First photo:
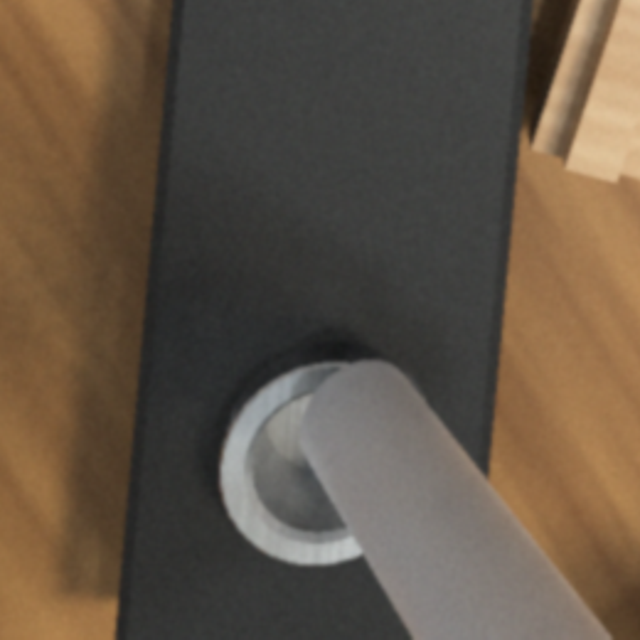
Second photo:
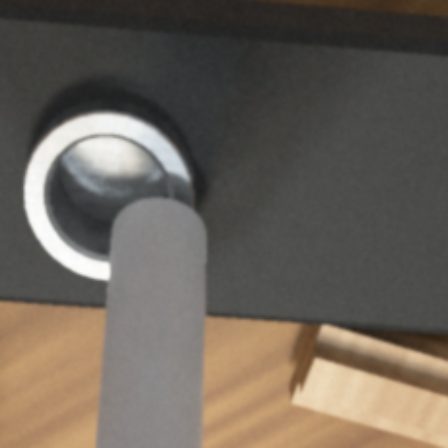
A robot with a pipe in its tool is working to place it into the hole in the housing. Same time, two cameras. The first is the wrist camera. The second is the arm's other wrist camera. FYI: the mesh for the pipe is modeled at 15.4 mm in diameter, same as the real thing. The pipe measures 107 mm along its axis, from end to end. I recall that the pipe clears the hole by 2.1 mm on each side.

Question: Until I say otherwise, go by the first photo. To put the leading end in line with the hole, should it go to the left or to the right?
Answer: left
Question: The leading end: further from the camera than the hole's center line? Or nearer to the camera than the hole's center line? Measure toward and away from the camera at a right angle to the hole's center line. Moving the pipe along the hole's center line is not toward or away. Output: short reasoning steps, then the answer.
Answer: The first photo: leading end at (357, 418), hole at (325, 465)
The second photo: leading end at (159, 235), hole at (108, 200)
Let g be the gap along the axis, d the offset away from the first photo's camera, and s the offset to the right in the first photo
s ≈ 3.5 mm
In the first photo it looks -5.7 mm out along the axis: 0.48 g + 0.88 d - 0.01 s = -5.7
In the second photo it looks 9.2 mm across the axis (right is positive): -0.99 d + 0.17 s = 9.2
Solving: g = 4.1 mm, d = -8.7 mm
=> nearer
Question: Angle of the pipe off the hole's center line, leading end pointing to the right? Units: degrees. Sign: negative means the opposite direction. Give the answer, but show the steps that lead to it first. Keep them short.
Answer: Leading end at (357, 418)
30 mm back along its center line: (438, 535)
If it were straight, that would be at (344, 552)
The difference has a component of 92.0 px to the right
At about 8.8 px/mm, that's 92.0 / 8.8 = 10.5 mm
Its tail end leans asin(10.5 / 30) = 20° that way, so its leading end points to the left
=> -20
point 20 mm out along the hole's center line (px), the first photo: (314, 554)
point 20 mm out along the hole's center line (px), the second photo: (98, 247)
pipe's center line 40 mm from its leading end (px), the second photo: (150, 426)
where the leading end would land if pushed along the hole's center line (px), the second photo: (160, 226)
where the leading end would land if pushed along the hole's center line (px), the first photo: (359, 402)
